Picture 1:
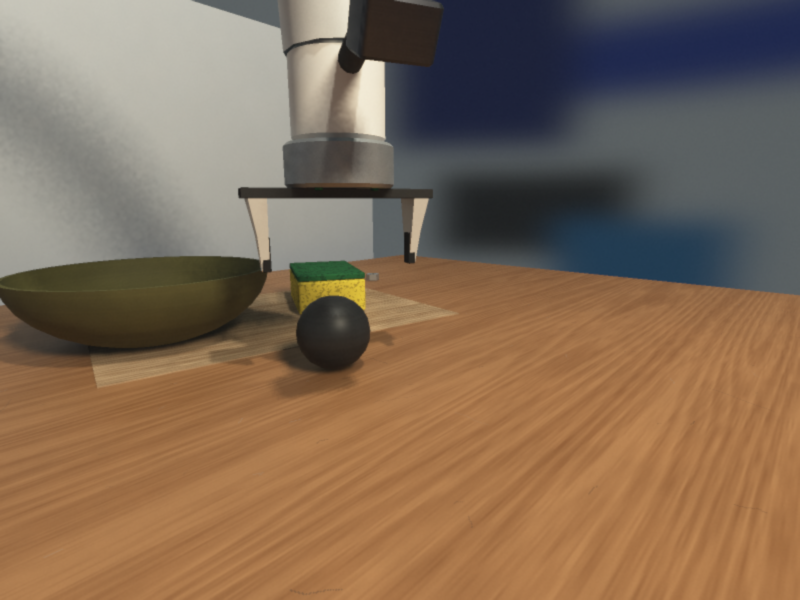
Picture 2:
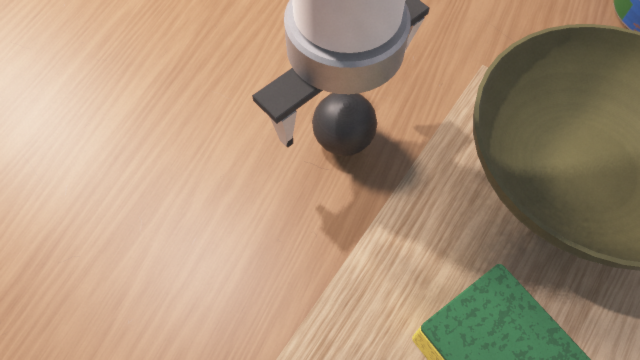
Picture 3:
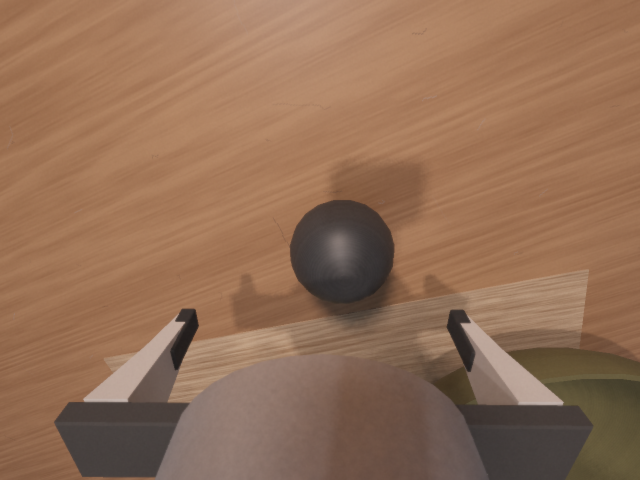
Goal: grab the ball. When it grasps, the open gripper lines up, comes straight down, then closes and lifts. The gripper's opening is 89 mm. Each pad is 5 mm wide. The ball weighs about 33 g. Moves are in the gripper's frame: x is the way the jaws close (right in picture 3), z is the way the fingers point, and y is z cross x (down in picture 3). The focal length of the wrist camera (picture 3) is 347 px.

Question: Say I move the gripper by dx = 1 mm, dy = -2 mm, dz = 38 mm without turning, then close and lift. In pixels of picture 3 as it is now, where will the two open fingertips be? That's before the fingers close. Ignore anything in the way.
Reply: (225, 260) and (422, 261)

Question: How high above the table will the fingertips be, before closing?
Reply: 26 mm

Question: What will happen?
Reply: It's held firmly, and lifts cleanly.

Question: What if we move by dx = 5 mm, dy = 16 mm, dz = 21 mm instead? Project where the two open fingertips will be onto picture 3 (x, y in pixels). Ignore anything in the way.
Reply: (230, 314) and (437, 315)

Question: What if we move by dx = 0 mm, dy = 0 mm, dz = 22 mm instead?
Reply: (214, 283) and (430, 284)
